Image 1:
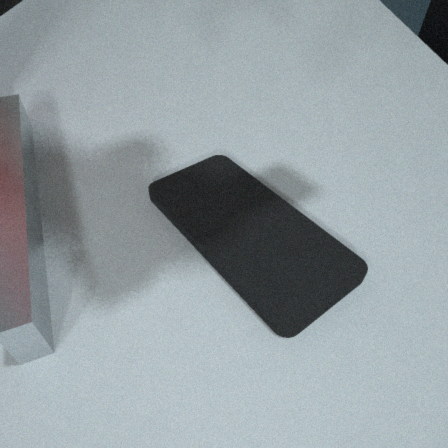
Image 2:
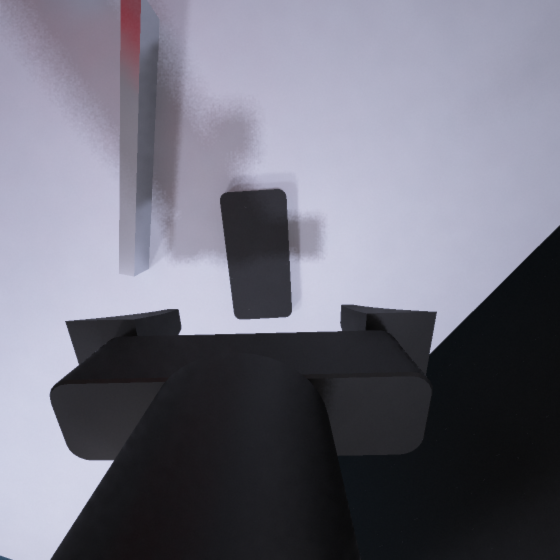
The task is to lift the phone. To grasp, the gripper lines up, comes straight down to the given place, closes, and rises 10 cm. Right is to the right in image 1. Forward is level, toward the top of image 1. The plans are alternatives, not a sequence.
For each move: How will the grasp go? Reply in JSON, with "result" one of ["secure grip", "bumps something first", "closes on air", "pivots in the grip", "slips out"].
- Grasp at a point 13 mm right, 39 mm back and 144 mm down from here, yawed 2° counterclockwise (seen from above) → {"result": "secure grip"}
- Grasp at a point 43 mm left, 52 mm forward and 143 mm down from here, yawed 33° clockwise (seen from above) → {"result": "slips out"}
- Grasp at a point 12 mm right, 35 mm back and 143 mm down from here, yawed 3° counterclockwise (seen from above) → {"result": "secure grip"}
